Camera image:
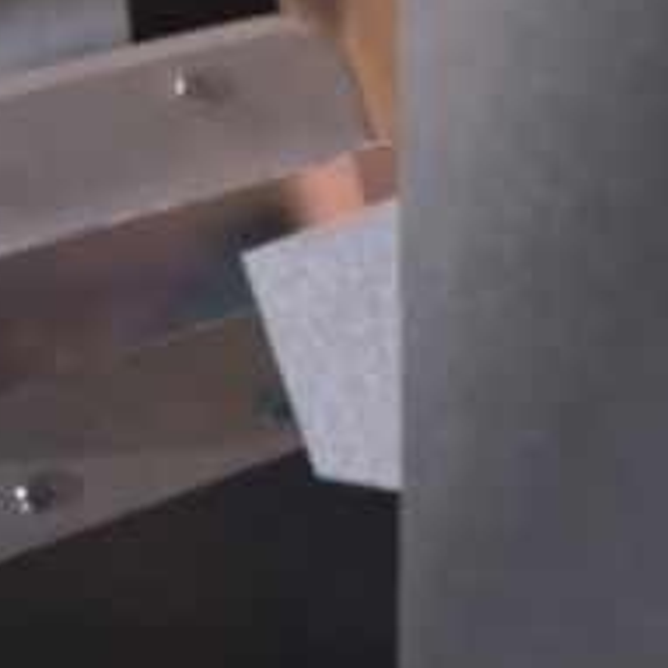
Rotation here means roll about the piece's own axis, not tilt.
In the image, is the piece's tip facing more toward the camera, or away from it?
away
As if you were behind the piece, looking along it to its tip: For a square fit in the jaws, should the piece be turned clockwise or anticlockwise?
clockwise
